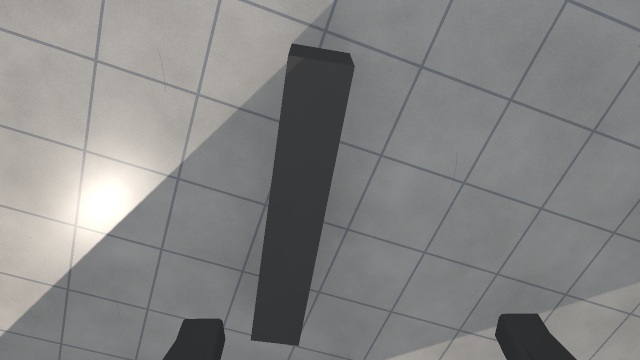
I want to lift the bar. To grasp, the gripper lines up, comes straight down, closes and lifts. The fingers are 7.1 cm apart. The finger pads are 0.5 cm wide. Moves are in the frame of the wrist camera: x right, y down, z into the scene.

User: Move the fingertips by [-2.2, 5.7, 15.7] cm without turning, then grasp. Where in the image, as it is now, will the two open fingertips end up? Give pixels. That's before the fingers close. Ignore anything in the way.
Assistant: [245, 333] and [359, 331]

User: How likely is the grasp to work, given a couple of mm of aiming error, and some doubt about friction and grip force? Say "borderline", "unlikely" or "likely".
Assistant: unlikely
